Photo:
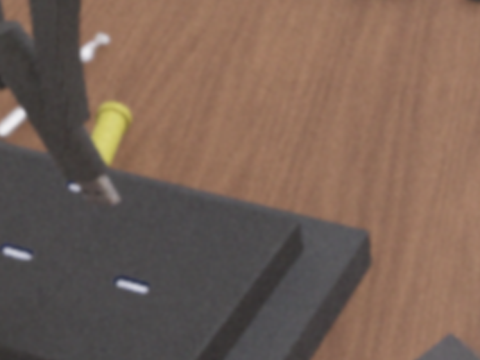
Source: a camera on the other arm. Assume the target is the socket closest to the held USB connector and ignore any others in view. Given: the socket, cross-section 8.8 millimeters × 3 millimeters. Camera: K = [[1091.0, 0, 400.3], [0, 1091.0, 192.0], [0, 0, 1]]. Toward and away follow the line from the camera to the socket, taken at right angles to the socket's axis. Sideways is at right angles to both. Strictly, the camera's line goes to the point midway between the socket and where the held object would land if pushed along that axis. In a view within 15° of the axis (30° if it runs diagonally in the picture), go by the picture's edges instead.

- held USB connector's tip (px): (103, 201)
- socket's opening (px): (131, 283)
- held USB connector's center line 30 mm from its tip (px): (26, 73)
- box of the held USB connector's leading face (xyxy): [88, 196, 119, 206]
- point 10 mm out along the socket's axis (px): (121, 246)
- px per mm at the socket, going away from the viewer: 3.2
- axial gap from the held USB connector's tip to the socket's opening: 20.5 mm
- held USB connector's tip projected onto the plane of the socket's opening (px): (124, 278)
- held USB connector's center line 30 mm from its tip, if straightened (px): (68, 70)
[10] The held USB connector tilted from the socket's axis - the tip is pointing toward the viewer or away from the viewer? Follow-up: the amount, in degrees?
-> toward, 9°
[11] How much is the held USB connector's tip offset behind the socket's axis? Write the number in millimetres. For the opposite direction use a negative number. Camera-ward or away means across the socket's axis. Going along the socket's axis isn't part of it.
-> 2.0
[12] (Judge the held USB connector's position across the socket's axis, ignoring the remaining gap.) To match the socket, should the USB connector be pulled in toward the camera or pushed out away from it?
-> Pulled in
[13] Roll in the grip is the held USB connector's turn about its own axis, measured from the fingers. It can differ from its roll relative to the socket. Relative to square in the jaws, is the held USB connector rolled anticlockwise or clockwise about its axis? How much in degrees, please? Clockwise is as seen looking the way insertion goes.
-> anticlockwise, 11°
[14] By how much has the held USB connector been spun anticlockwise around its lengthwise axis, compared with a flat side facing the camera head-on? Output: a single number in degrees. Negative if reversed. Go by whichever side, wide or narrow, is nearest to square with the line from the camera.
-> 32
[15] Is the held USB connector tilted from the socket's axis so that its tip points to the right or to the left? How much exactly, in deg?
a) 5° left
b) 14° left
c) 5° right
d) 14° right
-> d
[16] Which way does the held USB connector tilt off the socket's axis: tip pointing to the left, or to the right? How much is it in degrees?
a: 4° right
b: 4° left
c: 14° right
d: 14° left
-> c
